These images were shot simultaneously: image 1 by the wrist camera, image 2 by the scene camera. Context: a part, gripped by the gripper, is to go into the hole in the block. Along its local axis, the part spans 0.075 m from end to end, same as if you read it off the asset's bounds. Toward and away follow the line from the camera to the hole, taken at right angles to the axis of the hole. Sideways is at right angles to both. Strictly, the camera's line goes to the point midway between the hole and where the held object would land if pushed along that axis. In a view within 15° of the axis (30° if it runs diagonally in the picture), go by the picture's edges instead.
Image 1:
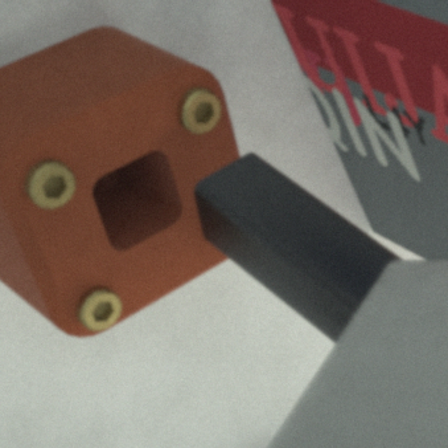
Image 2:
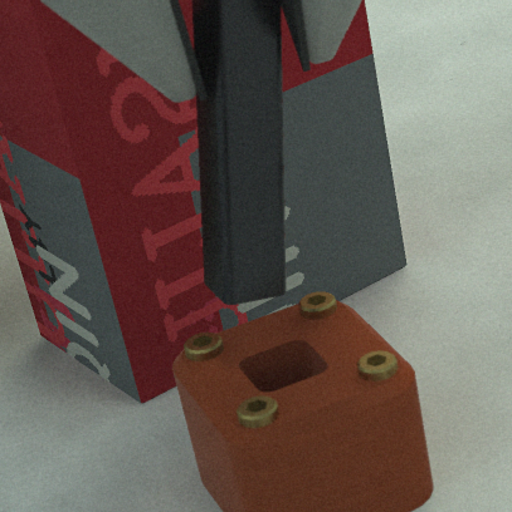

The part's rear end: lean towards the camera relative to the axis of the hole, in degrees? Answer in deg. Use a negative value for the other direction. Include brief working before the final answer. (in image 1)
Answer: If it were straight, the part would be seen about 40° from end-on
It's seen about 49° from end-on
Its rear end leans 49 - 40 = 9° farther from the camera, so its leading end points closer to the camera
Final answer: -9

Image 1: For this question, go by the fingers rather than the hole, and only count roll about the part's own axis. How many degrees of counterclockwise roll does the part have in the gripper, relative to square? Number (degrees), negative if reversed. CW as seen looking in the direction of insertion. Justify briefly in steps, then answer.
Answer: Across its leading end, its midline runs from (198, 215) to (260, 178)
Square in the fingers, that would run from (197, 206) to (261, 187)
So it's rolled about 16° counterclockwise
Final answer: 16

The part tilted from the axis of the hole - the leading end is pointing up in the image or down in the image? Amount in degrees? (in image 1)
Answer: 6° up

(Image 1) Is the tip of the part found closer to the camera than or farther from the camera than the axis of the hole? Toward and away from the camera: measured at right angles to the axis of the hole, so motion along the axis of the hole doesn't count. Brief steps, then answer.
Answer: Image 1: leading end at (230, 196), hole at (139, 201)
Image 2: leading end at (245, 287), hole at (283, 365)
Let g be the gap along the axis, d the offset away from image 1's camera, and s the offset downward in image 1
s ≈ -6.4 mm
In image 1 it looks 9.0 mm out along the axis: 0.6 g + 0.8 d + 0.03 s = 9.0
In image 2 it looks 12.6 mm out along the axis: 0.85 g + 0.42 d - 0.32 s = 12.6
Solving: g = 10.7 mm, d = 3.5 mm
Final answer: Farther
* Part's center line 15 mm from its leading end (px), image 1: (307, 255)
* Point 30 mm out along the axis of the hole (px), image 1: (279, 288)
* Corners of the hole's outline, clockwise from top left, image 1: (87, 183), (163, 144), (186, 217), (114, 256)
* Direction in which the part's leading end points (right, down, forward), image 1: [-0.71, -0.52, 0.47]
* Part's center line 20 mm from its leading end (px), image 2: (241, 161)
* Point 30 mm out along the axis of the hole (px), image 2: (245, 188)
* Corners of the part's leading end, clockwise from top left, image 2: (201, 280), (262, 268), (289, 294), (226, 306)
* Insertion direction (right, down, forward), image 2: [0.08, 0.83, 0.56]
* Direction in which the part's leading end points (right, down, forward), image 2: [-0.07, 0.88, 0.47]
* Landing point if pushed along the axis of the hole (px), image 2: (258, 347)
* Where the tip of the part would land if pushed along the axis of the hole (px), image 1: (183, 170)

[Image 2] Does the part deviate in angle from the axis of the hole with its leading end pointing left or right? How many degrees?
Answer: 10° left

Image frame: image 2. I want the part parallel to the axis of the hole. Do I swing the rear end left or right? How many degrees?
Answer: 10° left

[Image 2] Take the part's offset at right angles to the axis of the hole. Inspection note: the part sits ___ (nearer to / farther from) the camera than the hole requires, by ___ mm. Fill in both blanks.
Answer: Farther from, 6.7 mm

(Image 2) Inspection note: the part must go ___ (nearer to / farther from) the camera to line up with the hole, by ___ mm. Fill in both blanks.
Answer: Nearer to, 6.7 mm
